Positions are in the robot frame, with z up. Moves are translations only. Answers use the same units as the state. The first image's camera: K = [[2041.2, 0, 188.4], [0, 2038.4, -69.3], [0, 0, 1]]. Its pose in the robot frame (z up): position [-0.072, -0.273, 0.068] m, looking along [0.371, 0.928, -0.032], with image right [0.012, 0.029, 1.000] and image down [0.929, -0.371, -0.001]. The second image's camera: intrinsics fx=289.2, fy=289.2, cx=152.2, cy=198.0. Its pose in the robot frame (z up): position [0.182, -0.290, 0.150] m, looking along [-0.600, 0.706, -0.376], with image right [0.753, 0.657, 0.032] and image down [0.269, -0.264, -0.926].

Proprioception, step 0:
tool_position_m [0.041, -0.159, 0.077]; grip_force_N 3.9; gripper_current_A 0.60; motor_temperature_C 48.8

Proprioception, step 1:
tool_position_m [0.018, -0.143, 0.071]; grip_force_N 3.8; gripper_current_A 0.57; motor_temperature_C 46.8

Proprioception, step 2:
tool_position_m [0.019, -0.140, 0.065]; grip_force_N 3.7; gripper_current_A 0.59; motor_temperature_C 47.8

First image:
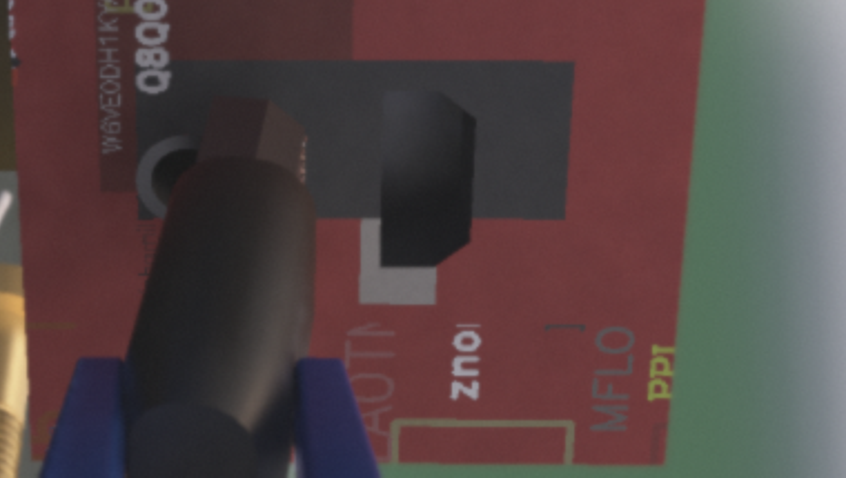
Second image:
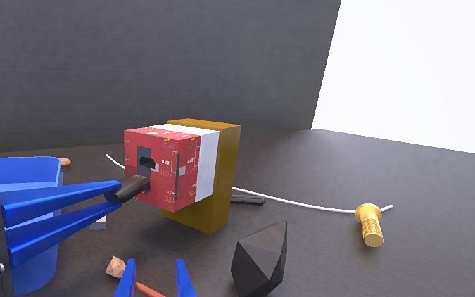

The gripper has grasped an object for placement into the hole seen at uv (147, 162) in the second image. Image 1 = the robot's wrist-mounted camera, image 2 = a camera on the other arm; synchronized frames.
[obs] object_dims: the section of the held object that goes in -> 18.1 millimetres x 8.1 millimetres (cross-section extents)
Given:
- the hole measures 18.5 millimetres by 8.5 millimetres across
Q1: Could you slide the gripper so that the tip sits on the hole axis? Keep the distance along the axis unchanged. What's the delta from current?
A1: [0.002, 0.000, 0.015]

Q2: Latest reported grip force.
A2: 3.7 N

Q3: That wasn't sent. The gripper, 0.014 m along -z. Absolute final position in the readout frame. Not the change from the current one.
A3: [0.019, -0.140, 0.051]
